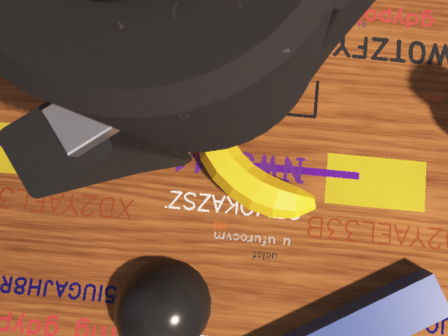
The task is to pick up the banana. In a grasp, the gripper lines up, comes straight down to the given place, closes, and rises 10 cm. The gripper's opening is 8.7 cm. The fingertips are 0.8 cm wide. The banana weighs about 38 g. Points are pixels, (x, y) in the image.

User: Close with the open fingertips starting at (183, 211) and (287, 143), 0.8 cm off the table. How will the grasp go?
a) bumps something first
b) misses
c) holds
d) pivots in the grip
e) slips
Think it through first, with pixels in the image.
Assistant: Way in: clear.
The fingers overlap it by 1.6 cm from their tips.
Width at the pads: 3.0 cm
Once gripped, the pads press on it about 15° from head-on.
Weight: about 38 g
Center of mass: (246, 175), 0.3 cm horizontally from the middle of where it's gripped
The pads can hold that.
Answer: c
